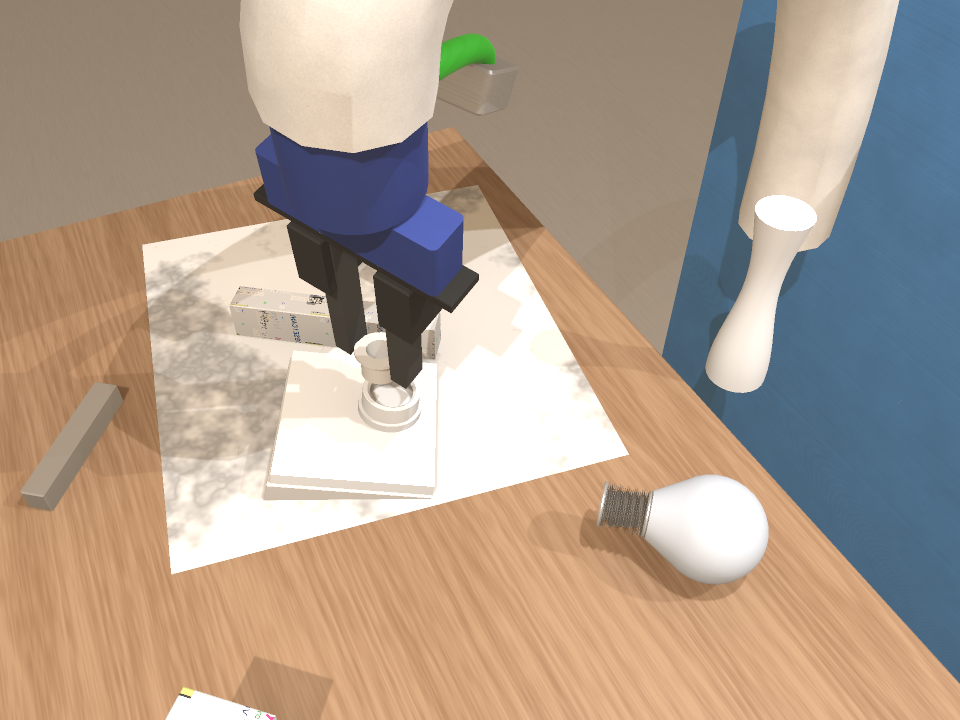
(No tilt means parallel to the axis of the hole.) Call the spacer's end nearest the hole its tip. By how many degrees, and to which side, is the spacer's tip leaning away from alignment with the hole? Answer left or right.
4.6 degrees, right
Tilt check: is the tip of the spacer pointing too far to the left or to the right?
right
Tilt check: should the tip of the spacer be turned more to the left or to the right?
left
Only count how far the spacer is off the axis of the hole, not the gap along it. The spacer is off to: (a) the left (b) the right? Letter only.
a
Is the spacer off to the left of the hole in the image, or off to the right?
It's off to the left.
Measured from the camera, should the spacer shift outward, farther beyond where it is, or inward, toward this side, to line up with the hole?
Inward
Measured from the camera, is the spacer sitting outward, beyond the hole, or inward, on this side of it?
Outward
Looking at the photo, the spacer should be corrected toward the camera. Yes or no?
Yes
